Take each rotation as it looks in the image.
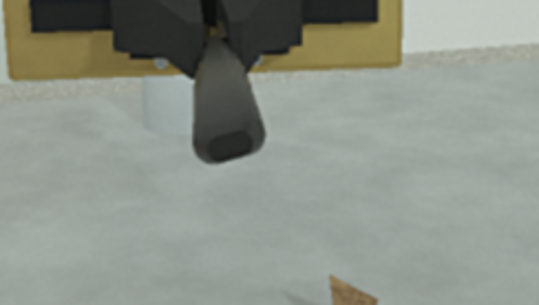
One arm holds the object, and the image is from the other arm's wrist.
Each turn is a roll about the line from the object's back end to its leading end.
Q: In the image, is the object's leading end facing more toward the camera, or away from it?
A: toward
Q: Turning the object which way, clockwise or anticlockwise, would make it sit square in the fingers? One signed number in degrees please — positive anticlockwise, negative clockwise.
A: -14
